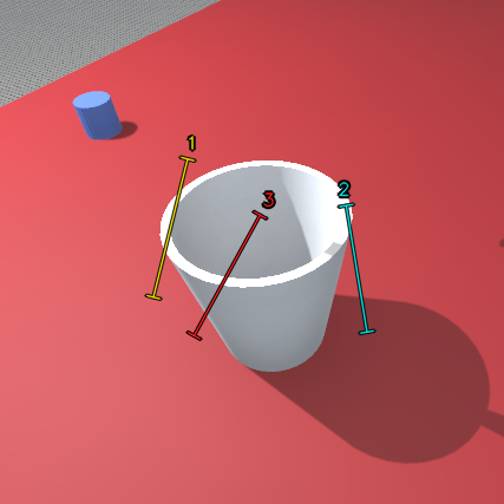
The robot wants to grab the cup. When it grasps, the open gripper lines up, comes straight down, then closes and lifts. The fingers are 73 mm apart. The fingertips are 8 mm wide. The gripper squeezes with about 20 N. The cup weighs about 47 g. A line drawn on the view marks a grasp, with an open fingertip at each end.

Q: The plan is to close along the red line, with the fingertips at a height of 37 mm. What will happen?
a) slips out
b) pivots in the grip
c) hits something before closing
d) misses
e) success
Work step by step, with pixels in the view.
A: Open fingertips: [194, 335] and [260, 215]
Way in: clear.
The fingers overlap it by 35 mm from their tips.
Width at the pads: 65 mm
Once gripped, the pads press on it about 20° from head-on.
Weight: about 47 g
Center of mass: [268, 282], 17 mm horizontally from the middle of where it's gripped
The pads can hold that.
Answer: e
